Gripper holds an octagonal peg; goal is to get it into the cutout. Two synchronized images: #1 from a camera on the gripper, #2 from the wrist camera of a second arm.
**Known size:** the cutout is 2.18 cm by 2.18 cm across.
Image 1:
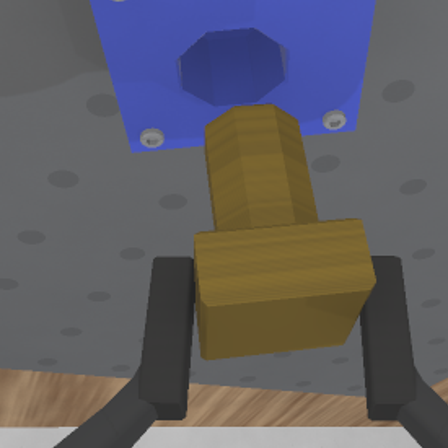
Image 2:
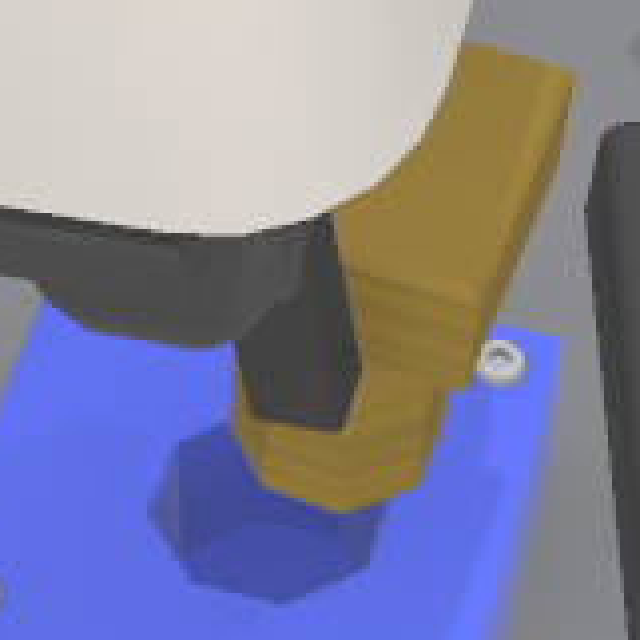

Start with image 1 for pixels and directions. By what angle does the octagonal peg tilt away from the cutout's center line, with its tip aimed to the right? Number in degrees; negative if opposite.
-1
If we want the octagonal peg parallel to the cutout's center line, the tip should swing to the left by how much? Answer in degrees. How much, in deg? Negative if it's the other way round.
-1
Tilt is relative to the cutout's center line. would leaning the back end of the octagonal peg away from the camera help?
no
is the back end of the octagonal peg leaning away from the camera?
yes
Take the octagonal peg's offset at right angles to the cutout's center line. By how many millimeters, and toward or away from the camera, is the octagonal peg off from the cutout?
6.0 mm away from the camera.
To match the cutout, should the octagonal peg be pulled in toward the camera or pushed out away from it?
Pulled in
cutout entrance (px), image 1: (233, 71)
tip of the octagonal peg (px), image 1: (249, 131)
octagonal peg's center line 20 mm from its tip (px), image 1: (263, 215)
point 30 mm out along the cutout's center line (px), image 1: (248, 192)
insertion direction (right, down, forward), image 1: [-0.11, -0.85, 0.51]
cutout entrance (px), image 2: (269, 500)
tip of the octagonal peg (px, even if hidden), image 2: (334, 430)
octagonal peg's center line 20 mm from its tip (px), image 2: (349, 299)
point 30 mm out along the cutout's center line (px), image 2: (267, 312)
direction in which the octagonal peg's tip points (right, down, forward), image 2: [-0.01, 0.70, 0.71]
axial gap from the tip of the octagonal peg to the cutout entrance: 11.2 mm
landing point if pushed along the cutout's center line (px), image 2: (333, 497)
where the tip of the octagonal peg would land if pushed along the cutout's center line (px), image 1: (244, 90)
